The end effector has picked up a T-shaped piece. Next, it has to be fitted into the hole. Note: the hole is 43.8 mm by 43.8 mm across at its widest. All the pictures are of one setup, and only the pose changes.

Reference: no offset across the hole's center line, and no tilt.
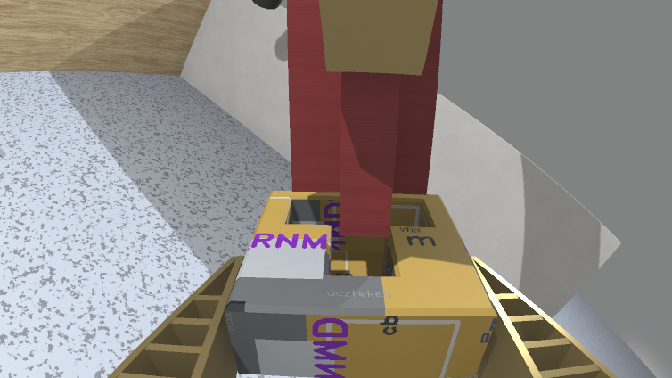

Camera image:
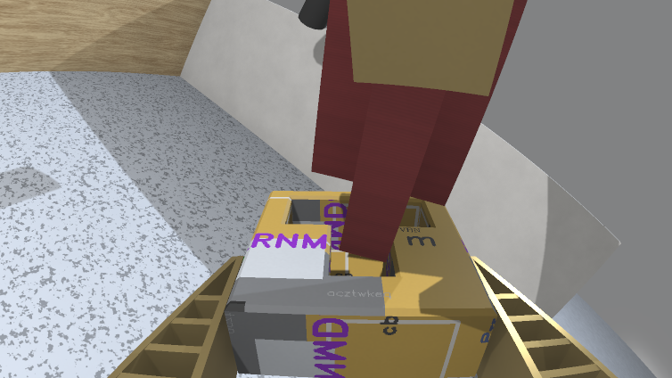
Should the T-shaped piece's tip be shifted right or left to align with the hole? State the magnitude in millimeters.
left, 4.0 mm
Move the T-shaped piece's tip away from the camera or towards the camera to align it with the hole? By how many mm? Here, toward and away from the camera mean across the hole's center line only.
away, 1.6 mm
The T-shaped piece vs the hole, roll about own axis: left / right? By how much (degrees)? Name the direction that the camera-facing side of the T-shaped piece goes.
left, 11°
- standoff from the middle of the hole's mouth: 9.7 mm

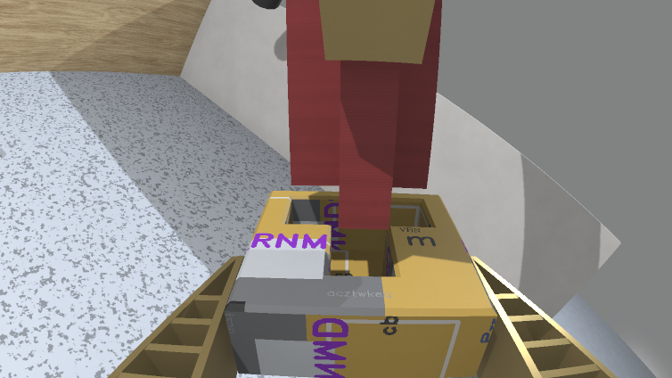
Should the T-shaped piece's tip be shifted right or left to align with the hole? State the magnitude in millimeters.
right, 0.2 mm
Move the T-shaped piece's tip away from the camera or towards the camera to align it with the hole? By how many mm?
away, 0.2 mm
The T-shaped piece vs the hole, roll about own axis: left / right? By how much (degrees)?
0°
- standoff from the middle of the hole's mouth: 10.9 mm

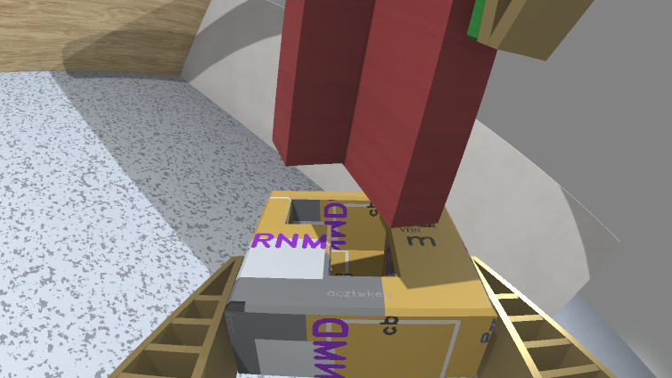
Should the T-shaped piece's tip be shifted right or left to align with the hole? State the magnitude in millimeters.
left, 2.9 mm
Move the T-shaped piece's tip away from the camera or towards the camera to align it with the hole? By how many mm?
away, 12.1 mm
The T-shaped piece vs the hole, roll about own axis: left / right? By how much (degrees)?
right, 23°
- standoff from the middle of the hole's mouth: 21.3 mm

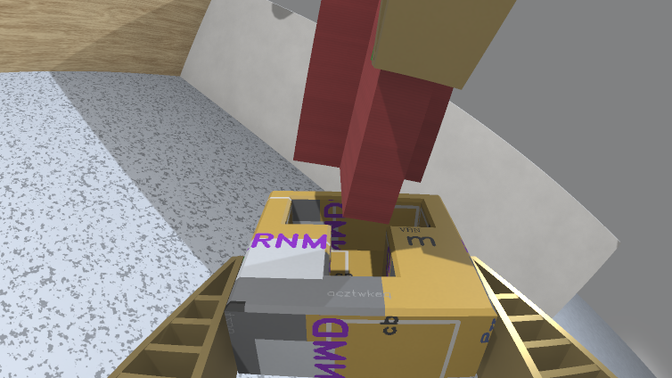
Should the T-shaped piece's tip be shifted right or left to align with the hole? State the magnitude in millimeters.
right, 0.4 mm
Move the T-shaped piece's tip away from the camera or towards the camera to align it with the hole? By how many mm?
towards, 5.3 mm
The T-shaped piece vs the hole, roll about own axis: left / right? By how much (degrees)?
right, 3°
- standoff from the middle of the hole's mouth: 12.7 mm

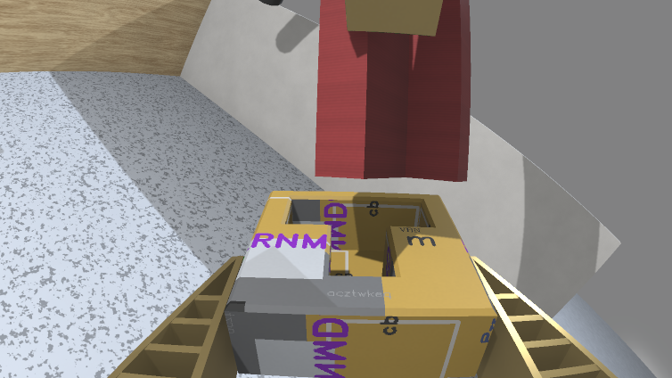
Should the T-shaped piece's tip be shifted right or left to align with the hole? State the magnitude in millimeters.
left, 3.7 mm
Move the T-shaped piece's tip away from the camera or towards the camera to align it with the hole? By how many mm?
away, 5.6 mm
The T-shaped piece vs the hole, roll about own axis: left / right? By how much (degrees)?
left, 29°
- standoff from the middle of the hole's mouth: 18.5 mm

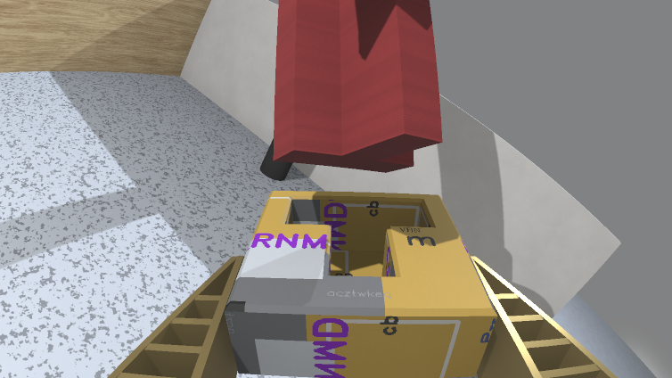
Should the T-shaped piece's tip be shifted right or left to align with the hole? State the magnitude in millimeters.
left, 2.5 mm
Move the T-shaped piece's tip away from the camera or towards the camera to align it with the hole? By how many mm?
away, 0.6 mm
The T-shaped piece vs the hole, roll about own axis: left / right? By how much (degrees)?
right, 31°
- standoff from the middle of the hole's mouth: 22.7 mm

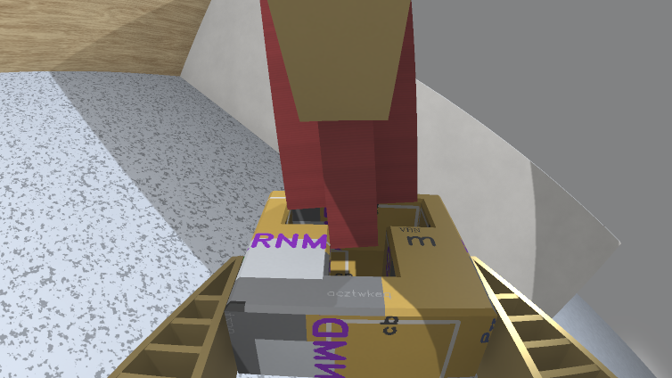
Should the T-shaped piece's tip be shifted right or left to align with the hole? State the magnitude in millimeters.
right, 2.1 mm
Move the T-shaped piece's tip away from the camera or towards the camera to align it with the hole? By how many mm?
towards, 1.6 mm
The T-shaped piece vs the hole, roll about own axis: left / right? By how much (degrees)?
0°
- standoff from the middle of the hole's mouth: 4.1 mm
